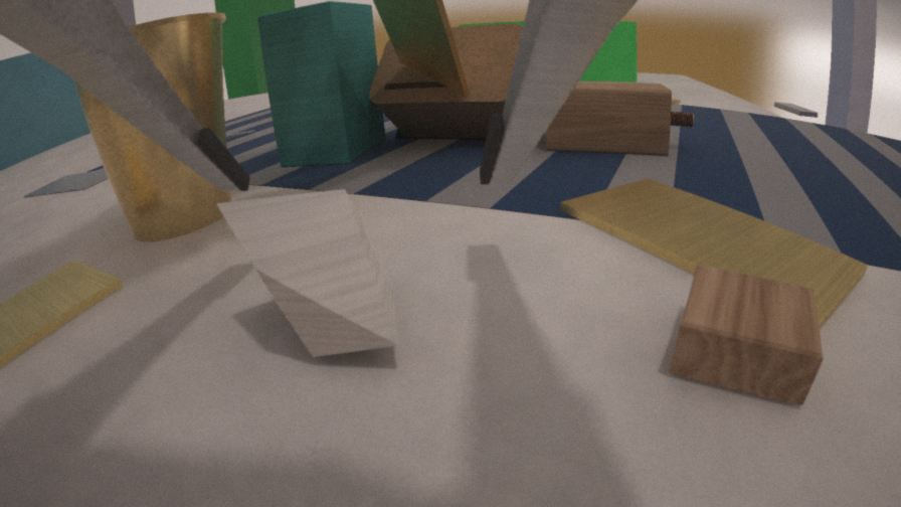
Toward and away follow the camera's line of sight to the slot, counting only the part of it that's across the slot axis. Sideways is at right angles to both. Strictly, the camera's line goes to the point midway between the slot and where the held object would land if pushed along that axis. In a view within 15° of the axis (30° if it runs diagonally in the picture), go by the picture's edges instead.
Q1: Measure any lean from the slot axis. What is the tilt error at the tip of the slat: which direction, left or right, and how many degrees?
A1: Left, 10°

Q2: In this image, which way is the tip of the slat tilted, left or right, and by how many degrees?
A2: Left, 10 degrees

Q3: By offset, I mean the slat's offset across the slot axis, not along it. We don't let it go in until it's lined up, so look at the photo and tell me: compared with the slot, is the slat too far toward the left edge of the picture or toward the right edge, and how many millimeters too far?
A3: Toward the right edge, 6.9 mm

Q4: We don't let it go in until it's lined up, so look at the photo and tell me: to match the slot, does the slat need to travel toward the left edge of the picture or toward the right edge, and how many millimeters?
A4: Toward the left edge, 6.9 mm

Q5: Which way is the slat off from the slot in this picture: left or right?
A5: right

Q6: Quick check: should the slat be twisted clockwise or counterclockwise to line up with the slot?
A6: counterclockwise

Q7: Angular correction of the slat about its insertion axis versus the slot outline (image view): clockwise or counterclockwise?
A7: counterclockwise
